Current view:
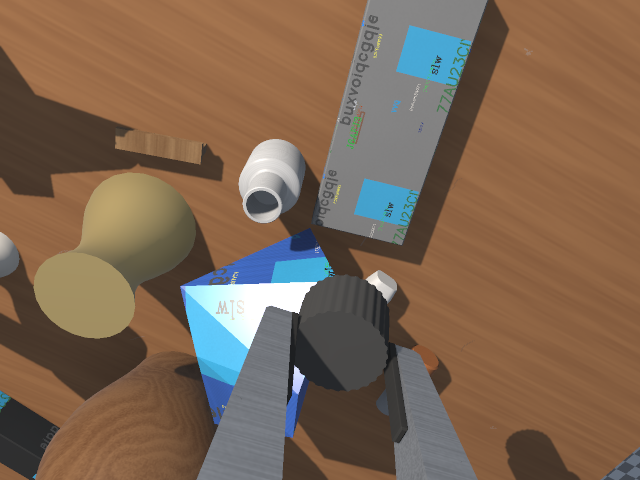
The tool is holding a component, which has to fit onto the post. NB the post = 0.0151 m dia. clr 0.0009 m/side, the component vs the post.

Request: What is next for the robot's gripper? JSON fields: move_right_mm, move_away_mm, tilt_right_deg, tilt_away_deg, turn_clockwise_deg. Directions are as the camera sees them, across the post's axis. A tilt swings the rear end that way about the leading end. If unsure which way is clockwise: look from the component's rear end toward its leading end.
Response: {"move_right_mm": -31.0, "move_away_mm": 12.5, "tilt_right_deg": 4, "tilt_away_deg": 1, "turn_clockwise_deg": 0}
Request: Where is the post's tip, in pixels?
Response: [262, 205]
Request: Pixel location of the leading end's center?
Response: [345, 313]
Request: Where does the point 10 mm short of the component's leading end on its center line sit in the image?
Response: [341, 336]
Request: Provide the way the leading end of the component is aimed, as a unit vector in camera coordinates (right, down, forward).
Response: [0.13, -0.43, 0.89]
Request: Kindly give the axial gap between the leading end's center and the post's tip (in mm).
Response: 77
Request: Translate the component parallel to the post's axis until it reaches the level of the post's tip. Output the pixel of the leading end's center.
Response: [350, 193]
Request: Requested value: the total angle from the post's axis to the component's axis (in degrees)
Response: 4
